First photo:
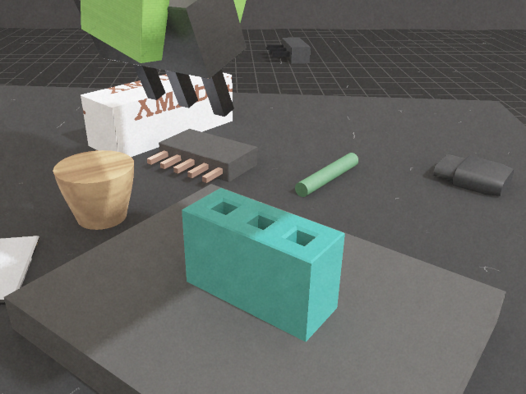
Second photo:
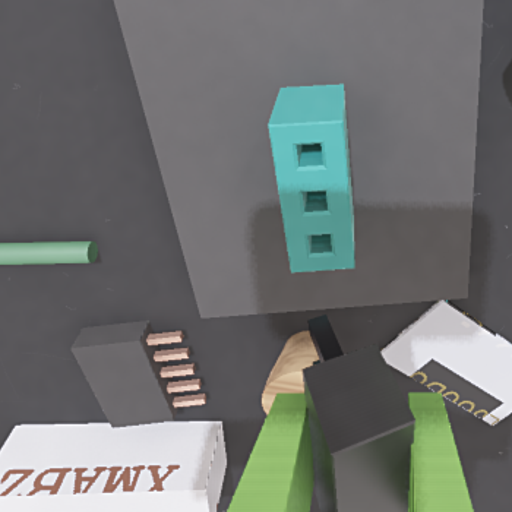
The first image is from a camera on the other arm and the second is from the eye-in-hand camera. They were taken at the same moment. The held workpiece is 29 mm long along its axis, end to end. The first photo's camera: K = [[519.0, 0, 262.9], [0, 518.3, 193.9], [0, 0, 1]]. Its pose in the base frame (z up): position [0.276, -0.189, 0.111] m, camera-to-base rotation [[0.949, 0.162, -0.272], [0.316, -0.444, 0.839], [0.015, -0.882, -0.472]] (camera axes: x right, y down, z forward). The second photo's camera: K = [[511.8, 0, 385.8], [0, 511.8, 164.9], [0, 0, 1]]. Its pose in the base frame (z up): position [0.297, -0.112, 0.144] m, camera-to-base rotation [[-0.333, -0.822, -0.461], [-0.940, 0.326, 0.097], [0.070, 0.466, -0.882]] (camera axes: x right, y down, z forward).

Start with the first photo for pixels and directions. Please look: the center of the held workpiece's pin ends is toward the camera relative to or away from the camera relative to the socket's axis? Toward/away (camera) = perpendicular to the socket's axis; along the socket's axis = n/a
Away
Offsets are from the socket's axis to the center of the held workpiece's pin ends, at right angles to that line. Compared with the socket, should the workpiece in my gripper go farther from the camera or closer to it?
It should go closer to the camera.
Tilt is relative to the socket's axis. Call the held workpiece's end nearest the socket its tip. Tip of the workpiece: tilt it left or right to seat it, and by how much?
Left by 15°
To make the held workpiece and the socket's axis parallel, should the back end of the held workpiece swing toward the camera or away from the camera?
Away
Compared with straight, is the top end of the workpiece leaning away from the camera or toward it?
Toward
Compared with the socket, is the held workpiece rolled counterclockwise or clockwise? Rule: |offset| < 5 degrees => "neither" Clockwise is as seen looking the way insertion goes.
neither
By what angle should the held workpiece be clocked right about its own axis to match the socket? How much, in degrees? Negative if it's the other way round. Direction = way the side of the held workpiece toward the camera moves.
+2
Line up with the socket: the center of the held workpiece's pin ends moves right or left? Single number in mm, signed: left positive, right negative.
-17.5
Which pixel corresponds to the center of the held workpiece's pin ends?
[188, 103]
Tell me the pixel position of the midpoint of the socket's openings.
[260, 220]
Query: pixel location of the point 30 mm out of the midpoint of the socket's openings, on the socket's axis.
[262, 106]
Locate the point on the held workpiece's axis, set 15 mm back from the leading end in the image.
[168, 49]
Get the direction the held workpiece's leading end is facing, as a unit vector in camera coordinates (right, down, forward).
[0.22, 0.72, 0.65]
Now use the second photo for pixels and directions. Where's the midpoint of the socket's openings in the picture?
[315, 203]
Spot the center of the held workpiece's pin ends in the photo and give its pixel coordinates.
[320, 365]
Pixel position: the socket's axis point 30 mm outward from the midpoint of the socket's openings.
[306, 293]
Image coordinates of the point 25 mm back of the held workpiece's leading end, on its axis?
[365, 481]
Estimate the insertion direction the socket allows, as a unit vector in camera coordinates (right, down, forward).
[-0.07, -0.47, 0.88]
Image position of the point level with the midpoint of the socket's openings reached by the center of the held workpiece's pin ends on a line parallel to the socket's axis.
[325, 279]
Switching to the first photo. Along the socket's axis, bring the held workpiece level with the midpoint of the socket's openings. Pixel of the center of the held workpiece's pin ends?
[193, 194]
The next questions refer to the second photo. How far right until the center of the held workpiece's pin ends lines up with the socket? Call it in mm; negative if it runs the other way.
-3.7
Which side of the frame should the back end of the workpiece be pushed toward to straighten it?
Left
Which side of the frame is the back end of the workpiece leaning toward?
Right
